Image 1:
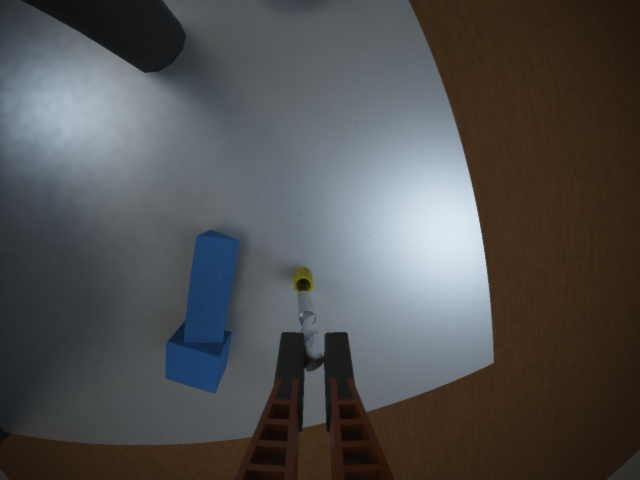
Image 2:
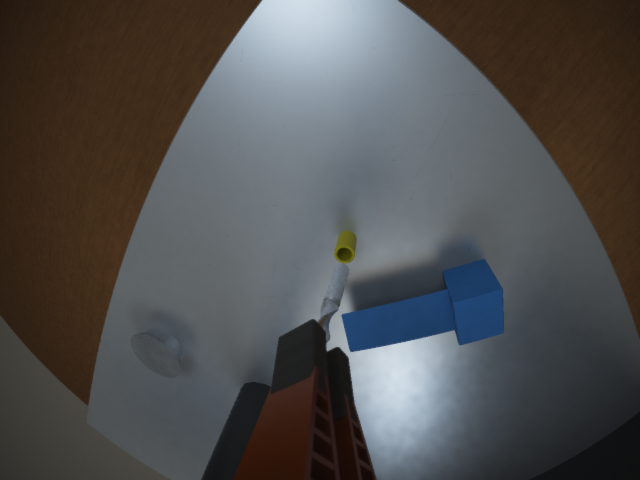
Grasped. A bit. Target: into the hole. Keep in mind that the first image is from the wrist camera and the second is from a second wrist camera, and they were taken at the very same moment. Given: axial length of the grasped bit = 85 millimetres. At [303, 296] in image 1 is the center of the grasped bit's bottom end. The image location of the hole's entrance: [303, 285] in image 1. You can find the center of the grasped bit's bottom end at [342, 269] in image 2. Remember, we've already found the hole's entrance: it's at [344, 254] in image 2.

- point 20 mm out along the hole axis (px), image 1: [303, 295]
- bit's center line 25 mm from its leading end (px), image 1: [306, 310]
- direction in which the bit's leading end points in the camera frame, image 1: [-0.09, -0.13, 0.99]
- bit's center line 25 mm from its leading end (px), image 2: [335, 290]
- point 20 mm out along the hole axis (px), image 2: [341, 269]
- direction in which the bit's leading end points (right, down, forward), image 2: [0.23, -0.39, 0.89]
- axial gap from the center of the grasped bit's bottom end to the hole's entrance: 20.8 mm
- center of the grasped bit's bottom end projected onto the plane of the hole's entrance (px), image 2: [345, 253]
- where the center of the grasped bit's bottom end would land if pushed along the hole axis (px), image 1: [303, 286]
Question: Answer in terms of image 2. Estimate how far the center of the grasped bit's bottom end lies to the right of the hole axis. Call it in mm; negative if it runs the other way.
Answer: 0.4
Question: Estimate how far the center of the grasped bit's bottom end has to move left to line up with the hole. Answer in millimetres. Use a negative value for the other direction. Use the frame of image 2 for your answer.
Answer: 0.4
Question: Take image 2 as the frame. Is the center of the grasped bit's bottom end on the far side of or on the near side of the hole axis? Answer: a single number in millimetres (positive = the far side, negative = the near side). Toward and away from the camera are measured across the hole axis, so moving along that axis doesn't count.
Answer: -0.9
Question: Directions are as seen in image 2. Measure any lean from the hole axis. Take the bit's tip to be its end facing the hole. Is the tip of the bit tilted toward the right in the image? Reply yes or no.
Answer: yes
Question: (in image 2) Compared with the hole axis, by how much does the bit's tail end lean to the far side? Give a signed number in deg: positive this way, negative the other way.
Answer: -1.1
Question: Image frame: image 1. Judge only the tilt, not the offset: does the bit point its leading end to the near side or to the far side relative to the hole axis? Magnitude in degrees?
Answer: 1.9 degrees to the far side
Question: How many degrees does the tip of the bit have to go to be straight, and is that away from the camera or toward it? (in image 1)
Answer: 1.9°, toward the camera
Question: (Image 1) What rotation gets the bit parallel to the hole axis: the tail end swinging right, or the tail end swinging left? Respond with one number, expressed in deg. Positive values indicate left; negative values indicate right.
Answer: 3.1
